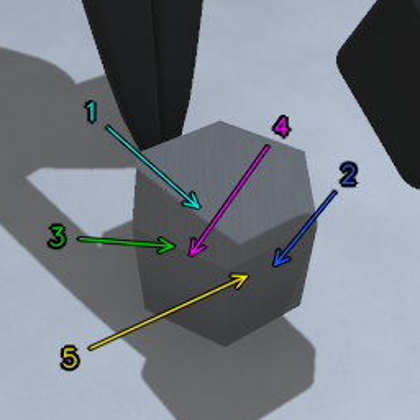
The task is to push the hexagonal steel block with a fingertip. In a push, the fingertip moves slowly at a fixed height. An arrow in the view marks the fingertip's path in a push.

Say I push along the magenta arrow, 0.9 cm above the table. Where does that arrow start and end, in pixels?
From (267, 146) to (191, 253)

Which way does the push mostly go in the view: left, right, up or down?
down

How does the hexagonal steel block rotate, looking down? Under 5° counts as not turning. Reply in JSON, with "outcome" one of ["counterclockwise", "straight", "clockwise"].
{"outcome": "counterclockwise"}
